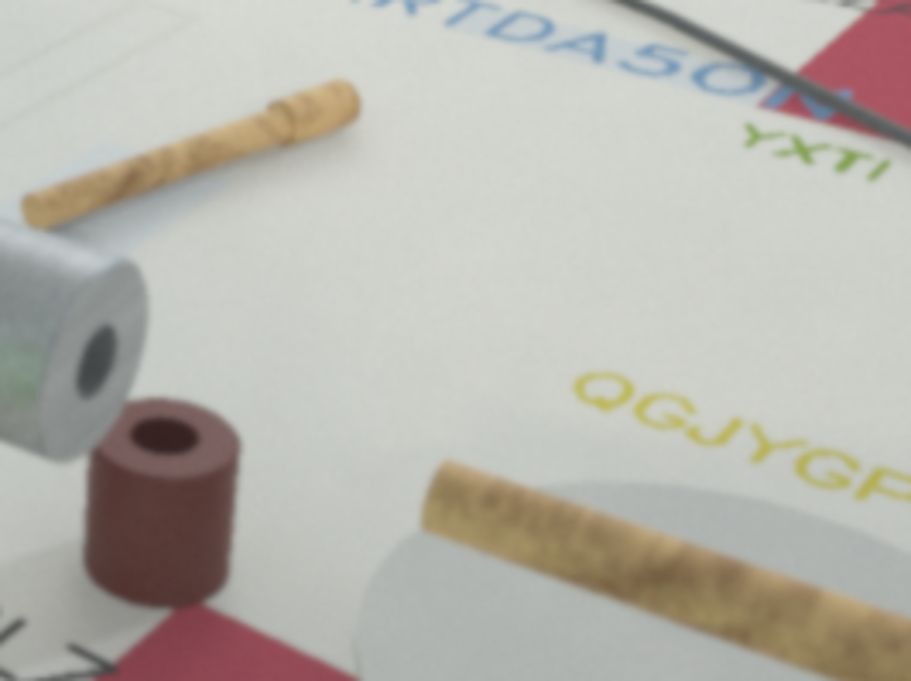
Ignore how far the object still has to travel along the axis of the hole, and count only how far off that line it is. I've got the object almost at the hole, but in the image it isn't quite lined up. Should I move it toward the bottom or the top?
top
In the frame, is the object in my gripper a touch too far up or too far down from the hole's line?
down
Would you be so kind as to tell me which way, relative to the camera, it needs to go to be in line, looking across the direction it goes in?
Away from the camera
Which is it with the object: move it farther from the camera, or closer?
Move it farther from the camera, 2.0 mm.
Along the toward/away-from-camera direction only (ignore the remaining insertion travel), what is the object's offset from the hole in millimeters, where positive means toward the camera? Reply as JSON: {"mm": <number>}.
{"mm": 2.0}
